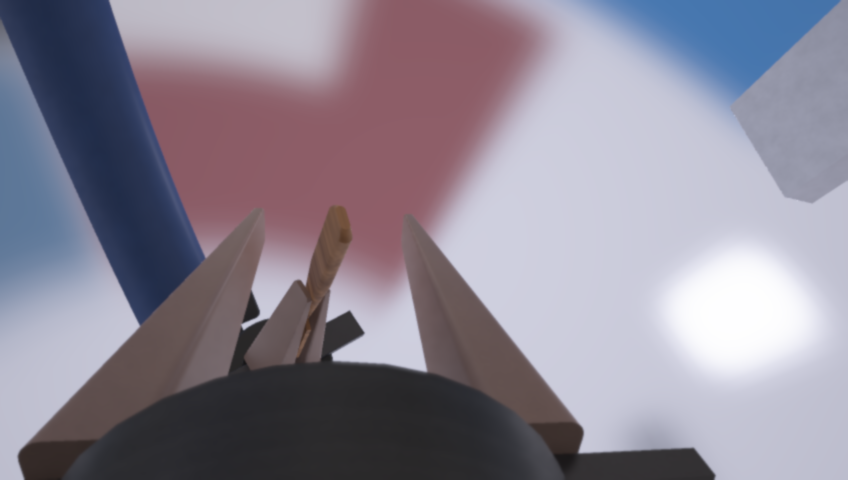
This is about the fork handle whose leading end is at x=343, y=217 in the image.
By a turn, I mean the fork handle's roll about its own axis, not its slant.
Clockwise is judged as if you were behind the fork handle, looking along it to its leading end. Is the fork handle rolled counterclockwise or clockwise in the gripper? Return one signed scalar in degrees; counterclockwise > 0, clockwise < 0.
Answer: +18
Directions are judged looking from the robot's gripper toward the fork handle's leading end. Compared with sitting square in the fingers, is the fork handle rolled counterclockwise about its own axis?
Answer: Yes
